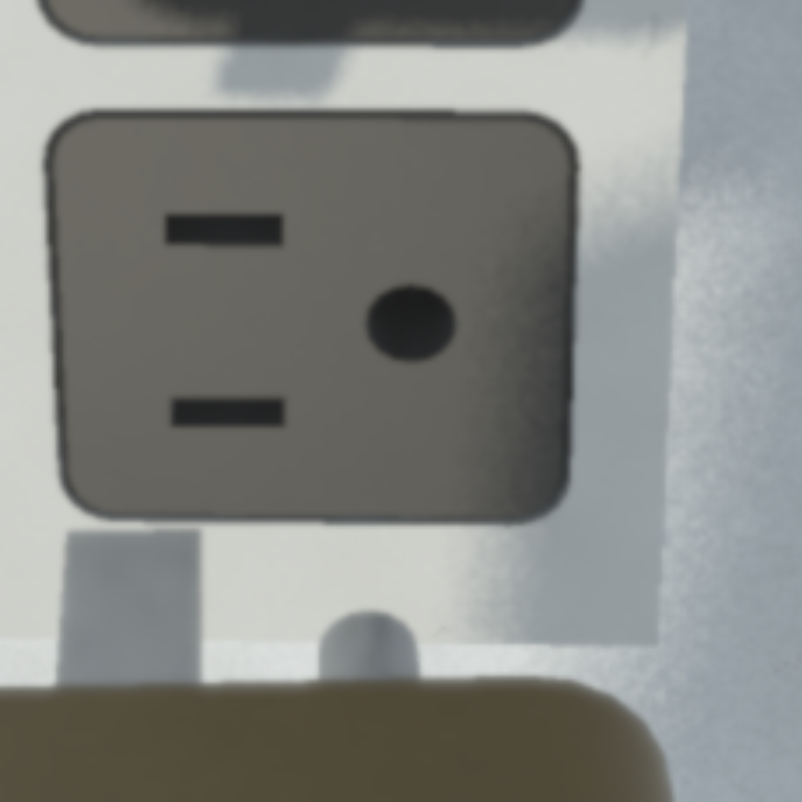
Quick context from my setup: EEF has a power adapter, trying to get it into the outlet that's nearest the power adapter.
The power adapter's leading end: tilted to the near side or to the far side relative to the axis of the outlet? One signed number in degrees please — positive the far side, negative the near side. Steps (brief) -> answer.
If it were straight, the power adapter would be seen about 39° from end-on
It's seen about 37° from end-on
Its rear end leans 39 - 37 = 2° to the near side, so its leading end points to the far side
Answer: +2
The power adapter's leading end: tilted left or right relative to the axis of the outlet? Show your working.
Leading end at (245, 648)
10 mm back along its center line: (247, 786)
If it were straight, that would be at (236, 791)
The difference has a component of 11.0 px right
At about 22.27 px/mm, that's 11.0 / 22.27 = 0.5 mm
Its rear end leans asin(0.5 / 10) = 3° that way, so its leading end points left
Answer: Left
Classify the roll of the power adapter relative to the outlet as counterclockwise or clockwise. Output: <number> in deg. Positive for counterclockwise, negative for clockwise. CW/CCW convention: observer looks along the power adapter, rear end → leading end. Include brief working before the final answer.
Across its leading end, its midline runs from (74, 651) to (415, 644)
Matched to the outlet, that would run from (74, 651) to (415, 644)
So it's rolled about 0°
Answer: 0
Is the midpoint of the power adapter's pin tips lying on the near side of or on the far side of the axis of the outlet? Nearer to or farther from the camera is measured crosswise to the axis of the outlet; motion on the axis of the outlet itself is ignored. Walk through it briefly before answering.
Leading end at (245, 648), outlet at (311, 323)
Gap along the axis ≈ 36.0 mm
Pushed straight in, it lands at (268, 253)
Its miss has a component of 67.2 px to the near side
Scale that way ≈ 14.51 px/mm
Offset = 67.2 / 14.51 = 4.6 mm
Answer: Near side
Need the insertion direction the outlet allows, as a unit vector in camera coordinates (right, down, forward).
[0.04, -0.39, 0.92]
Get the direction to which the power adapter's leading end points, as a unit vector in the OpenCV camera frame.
[-0.01, -0.37, 0.93]
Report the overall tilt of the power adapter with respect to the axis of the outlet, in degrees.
3
